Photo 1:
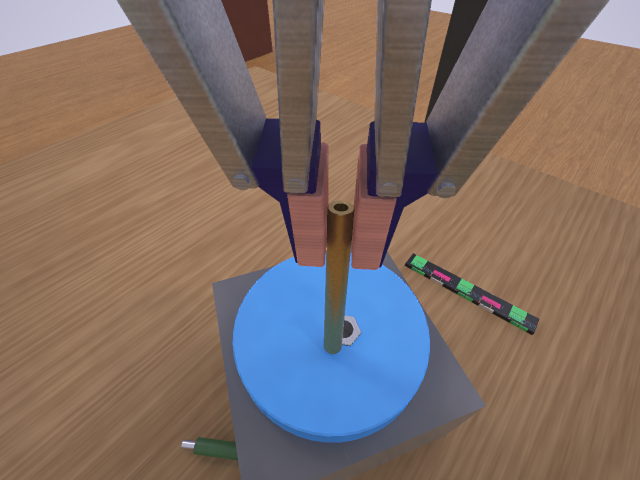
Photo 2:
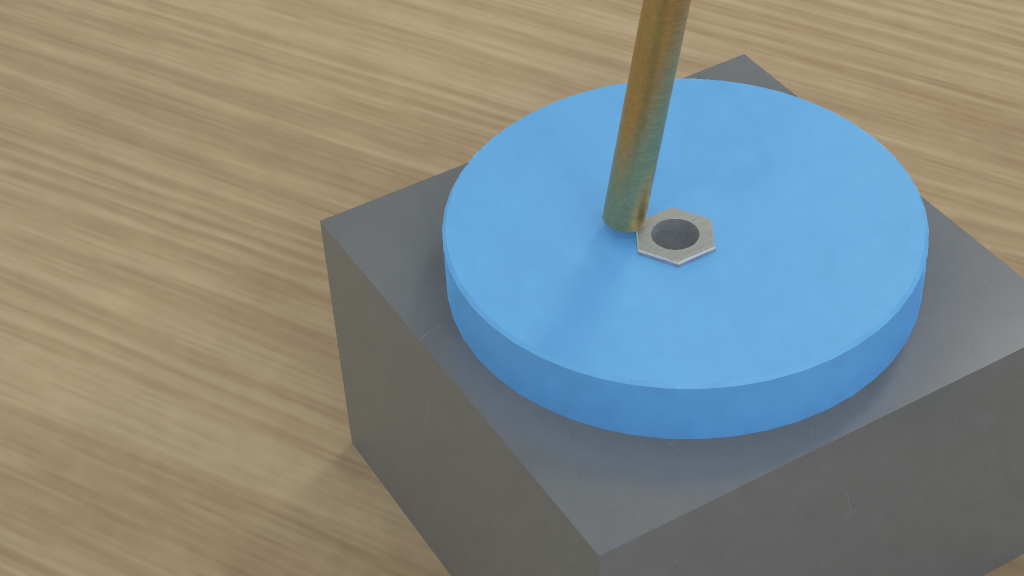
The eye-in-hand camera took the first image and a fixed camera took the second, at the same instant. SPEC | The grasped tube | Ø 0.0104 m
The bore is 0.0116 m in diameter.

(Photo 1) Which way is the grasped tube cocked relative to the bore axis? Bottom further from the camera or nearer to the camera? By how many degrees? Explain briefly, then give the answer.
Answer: Bottom at [332, 345]
50 mm back along its center line: [336, 284]
If it were straight, that would be at [335, 299]
The difference has a component of 15.1 px further from the camera
At about 1.87 px/mm, that's 15.1 / 1.87 = 8.1 mm
Its top leans asin(8.1 / 50) = 9° that way, so its bottom points nearer to the camera
Answer: nearer, 9°
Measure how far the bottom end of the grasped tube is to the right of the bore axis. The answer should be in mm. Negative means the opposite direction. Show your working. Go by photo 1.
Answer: Bottom at [332, 345], bore at [343, 328]
Gap along the axis ≈ 1.6 mm
Pushed straight in, it lands at [332, 347]
Its miss has a component of 9.5 px to the left
Scale that way ≈ 1.73 px/mm
Offset = 9.5 / 1.73 = 5.5 mm
Answer: -5.5
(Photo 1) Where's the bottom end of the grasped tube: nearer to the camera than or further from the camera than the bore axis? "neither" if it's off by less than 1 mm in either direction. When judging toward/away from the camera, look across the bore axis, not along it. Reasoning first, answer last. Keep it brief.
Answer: Photo 1: bottom at [332, 345], bore at [343, 328]
Photo 2: bottom at [623, 218], bore at [675, 234]
Let g be the gap along the axis, d the offset away from photo 1's camera, and s the offset to the right in photo 1
s ≈ -5.5 mm
In photo 1 it looks -9.9 mm out along the axis: 0.44 g + 0.9 d + 0.03 s = -9.9
In photo 2 it looks 3.5 mm out along the axis: 0.77 g + 0.1 d - 0.63 s = 3.5
Solving: g = 1.5 mm, d = -11.6 mm
Answer: nearer
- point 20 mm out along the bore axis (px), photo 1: [345, 312]
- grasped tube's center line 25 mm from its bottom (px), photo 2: [640, 134]
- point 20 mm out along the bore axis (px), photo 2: [676, 167]
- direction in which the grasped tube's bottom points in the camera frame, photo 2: [-0.12, 0.75, 0.65]
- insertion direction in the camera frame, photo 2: [0.04, 0.75, 0.66]
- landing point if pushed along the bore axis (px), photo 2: [623, 223]
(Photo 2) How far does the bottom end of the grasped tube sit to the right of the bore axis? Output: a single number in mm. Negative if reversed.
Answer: -12.3
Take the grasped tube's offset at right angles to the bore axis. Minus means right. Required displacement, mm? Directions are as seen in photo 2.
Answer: -12.3 mm
